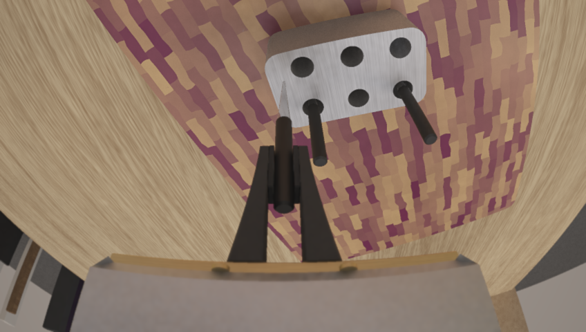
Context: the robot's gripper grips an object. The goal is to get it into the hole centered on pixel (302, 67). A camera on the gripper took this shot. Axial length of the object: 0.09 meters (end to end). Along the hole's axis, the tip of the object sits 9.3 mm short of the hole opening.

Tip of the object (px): x=283, y=81
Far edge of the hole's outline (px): x=302, y=77
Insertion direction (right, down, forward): [-0.02, -0.70, 0.71]
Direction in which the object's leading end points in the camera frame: [-0.02, -0.72, 0.70]
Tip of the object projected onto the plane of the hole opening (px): x=283, y=74

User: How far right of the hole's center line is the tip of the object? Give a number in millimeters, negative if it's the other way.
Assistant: -11.4

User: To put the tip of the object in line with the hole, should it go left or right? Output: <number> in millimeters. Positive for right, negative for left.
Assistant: 11.4

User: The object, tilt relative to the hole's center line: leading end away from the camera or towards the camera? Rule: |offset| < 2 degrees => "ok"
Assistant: ok

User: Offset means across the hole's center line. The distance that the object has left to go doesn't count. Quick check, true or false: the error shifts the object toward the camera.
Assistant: False

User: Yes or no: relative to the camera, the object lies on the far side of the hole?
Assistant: Yes
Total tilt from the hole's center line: 1 degree
